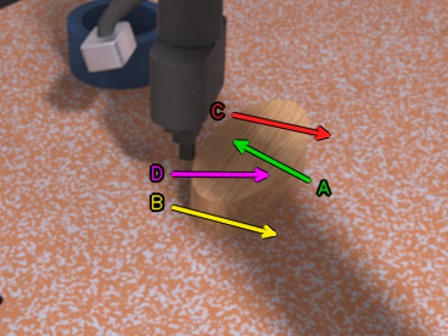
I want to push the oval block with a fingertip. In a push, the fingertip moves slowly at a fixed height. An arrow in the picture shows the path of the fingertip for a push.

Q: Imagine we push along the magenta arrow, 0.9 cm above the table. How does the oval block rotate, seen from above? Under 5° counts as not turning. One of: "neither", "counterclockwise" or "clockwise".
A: counterclockwise
